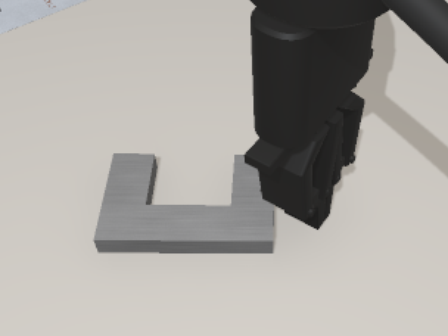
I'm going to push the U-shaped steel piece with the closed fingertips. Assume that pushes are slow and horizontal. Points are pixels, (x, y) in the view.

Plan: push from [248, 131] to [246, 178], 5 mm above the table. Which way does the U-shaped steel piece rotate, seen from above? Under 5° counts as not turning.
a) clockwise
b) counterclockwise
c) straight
a
